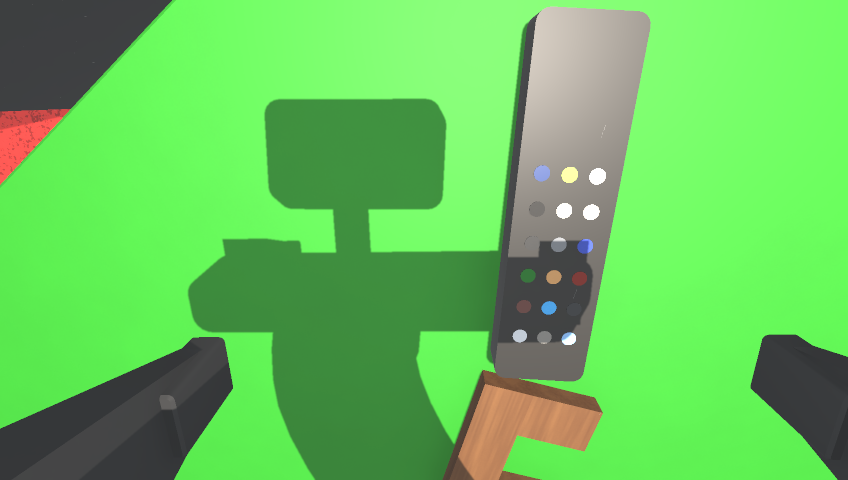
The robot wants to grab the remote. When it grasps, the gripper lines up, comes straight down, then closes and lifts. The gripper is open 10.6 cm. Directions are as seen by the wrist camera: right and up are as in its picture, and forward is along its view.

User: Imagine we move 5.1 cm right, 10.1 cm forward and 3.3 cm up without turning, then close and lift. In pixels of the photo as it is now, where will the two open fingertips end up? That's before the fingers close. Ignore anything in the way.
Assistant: [449, 223] and [697, 220]

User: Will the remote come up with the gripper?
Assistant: No.

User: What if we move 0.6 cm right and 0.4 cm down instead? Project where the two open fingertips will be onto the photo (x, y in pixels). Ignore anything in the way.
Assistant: [257, 380] and [782, 379]

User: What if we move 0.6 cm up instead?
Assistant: [230, 332] and [754, 329]

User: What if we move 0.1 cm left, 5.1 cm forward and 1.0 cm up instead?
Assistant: [295, 287] and [628, 284]
